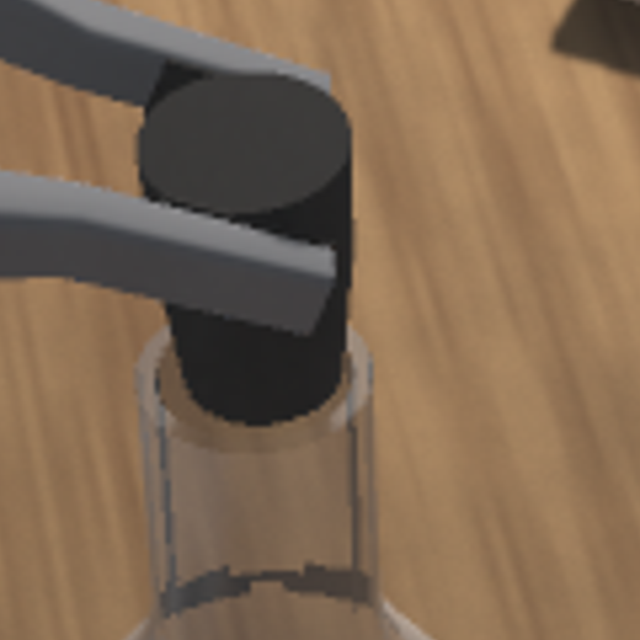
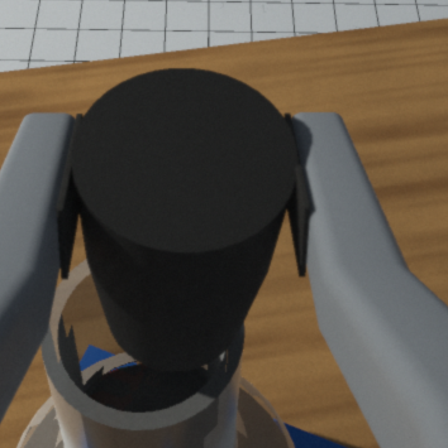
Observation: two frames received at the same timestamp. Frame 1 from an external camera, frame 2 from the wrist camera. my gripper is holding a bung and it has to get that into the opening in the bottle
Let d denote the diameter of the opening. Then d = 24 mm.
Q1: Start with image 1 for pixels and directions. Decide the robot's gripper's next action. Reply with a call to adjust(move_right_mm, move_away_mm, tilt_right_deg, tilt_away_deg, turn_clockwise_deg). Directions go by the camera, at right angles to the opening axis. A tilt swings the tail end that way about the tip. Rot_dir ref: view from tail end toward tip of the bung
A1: adjust(-1.1, 4.5, 1, 2, 0)
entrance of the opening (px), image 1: (254, 374)
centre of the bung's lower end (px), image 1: (263, 369)
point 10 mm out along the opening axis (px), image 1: (250, 310)
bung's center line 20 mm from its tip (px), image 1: (252, 244)
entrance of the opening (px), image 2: (143, 328)
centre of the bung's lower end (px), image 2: (175, 304)
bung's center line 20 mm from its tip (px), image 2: (180, 228)
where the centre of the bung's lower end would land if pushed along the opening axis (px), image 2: (175, 320)
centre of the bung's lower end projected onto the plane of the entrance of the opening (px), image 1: (264, 398)
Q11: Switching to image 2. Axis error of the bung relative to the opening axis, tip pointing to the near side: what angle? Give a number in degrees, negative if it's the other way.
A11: -1.4
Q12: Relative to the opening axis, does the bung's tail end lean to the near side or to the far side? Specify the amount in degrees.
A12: 1.4 degrees to the near side
